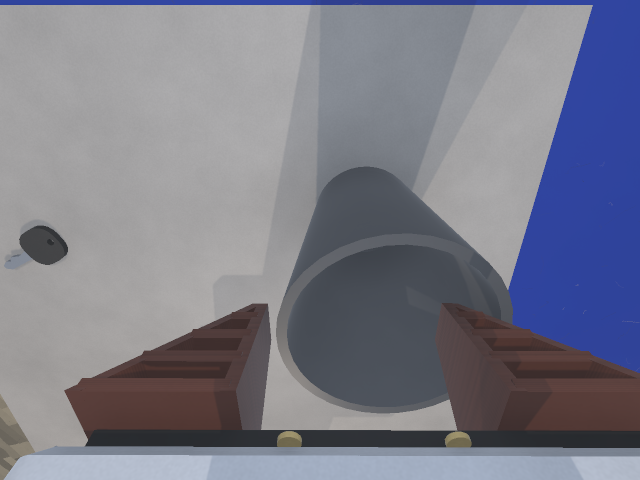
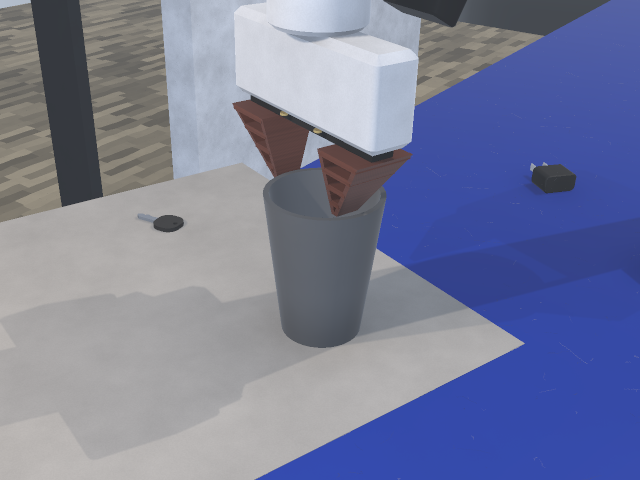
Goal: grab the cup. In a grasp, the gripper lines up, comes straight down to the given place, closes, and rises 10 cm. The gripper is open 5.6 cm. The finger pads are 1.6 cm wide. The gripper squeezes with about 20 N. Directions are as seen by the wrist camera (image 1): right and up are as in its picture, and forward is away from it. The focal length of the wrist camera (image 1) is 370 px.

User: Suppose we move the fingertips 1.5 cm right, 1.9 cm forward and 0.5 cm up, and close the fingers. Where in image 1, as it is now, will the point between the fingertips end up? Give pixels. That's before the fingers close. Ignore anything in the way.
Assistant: (387, 297)

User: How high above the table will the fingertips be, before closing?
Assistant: 7.2 cm

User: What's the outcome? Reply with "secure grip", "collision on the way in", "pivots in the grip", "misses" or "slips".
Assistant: collision on the way in
